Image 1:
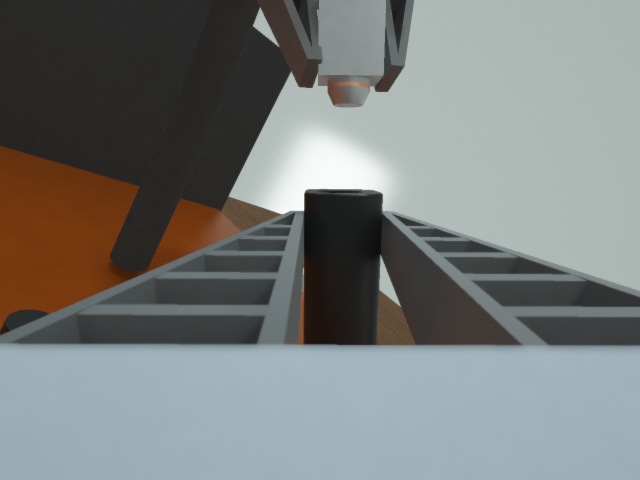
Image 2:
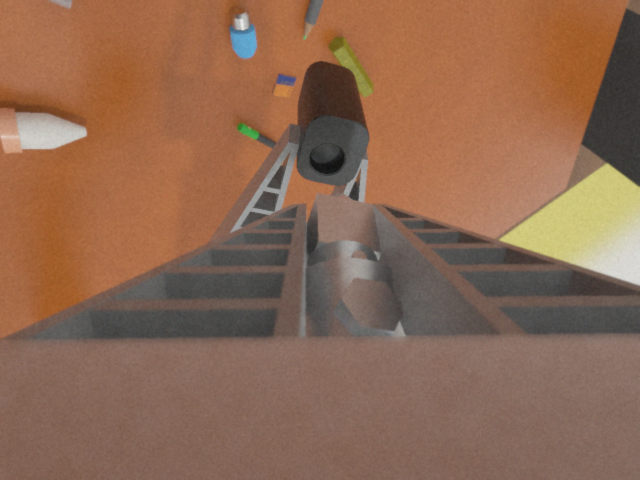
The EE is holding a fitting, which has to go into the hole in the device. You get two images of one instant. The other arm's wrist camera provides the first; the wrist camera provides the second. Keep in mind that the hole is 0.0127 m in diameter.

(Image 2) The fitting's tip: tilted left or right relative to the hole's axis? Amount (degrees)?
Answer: 0.7° right
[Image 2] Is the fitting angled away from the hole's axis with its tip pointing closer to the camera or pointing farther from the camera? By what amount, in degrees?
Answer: 0.6° closer
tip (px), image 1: (348,105)
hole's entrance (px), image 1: (339,191)
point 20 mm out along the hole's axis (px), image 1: (341,122)
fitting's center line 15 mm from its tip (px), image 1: (349,49)
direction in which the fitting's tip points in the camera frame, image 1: [0.00, 0.98, 0.19]
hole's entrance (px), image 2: (327,160)
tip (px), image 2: (337,203)
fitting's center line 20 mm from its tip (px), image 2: (340,248)
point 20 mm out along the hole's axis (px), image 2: (330,193)
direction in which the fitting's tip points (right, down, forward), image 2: [-0.02, -0.70, 0.71]
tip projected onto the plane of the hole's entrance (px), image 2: (332,160)
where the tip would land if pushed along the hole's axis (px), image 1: (346,191)
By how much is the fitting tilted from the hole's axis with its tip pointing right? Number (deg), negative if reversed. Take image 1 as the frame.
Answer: 0.4
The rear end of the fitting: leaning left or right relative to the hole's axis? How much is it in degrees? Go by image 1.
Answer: 0.4° left
